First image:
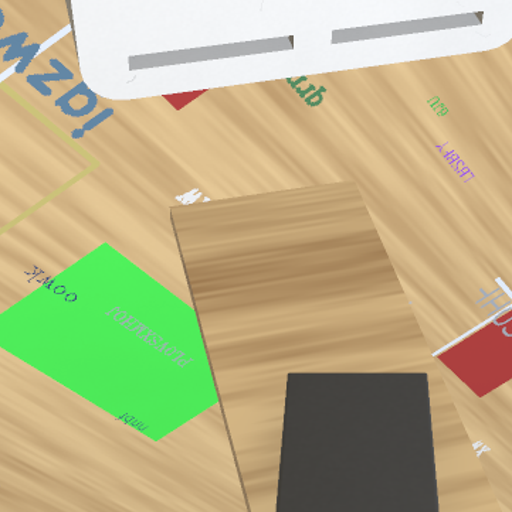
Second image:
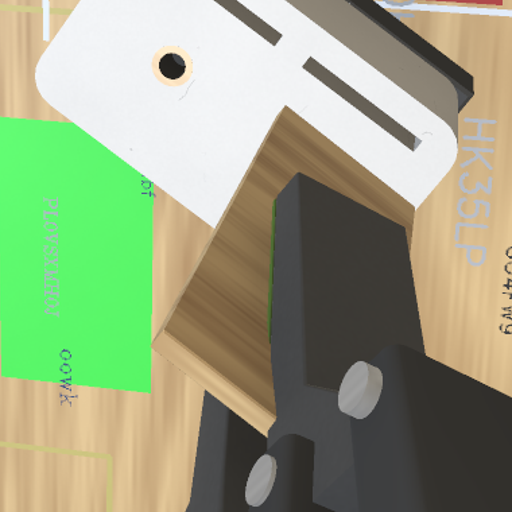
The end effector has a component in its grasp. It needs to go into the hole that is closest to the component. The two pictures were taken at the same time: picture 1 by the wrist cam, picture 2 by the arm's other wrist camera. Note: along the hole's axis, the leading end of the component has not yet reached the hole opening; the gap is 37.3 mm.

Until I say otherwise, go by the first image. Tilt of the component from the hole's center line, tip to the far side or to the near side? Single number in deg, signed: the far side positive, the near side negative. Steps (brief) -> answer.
Tip at (263, 198)
30 mm back along its center line: (315, 346)
If it were straight, that would be at (315, 346)
The difference has a component of 0.0 px to the near side
At about 4.65 px/mm, that's 0.0 / 4.65 = 0.0 mm
Its back end leans asin(0.0 / 30) = 0° that way
Answer: 0
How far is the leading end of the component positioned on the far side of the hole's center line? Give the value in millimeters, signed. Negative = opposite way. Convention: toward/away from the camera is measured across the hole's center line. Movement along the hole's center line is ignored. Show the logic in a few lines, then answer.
The first image: tip at (263, 198), hole at (212, 52)
The second image: tip at (346, 160), hole at (362, 104)
Let g be the gap along the axis, d the offset away from the first image's camera, and s the offset to the right in the first image
s ≈ -0.1 mm
In the first image it looks 23.1 mm out along the axis: 0.6 g + 0.8 d = 23.1
In the second image it looks 10.1 mm out along the axis: 0.3 g - 0.95 d - 0.11 s = 10.1
Solving: g = 37.1 mm, d = 1.1 mm
Answer: 1.1
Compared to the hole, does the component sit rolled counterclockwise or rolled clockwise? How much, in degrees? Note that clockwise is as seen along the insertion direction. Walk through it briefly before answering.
Across its tip, its midline runs from (169, 212) to (353, 185)
Matched to the hole, that would run from (169, 213) to (353, 183)
So it's rolled about 1° clockwise
Answer: Clockwise, 1°
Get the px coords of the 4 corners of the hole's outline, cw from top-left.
(127, 56), (293, 35), (293, 49), (129, 70)
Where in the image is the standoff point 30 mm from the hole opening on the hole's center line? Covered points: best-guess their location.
(251, 162)
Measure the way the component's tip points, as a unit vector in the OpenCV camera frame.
[-0.29, -0.65, 0.70]
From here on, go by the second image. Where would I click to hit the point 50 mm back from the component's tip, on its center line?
(307, 290)
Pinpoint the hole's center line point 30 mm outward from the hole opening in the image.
(347, 151)
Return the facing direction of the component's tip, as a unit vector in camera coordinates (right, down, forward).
[0.13, -0.21, 0.97]
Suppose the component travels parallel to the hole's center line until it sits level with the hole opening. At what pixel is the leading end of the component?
(364, 100)
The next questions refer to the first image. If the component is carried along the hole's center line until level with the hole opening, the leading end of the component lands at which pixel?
(213, 57)
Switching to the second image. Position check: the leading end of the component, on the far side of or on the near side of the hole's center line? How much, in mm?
Near side, 1.0 mm
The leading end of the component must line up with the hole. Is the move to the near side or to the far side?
Far side
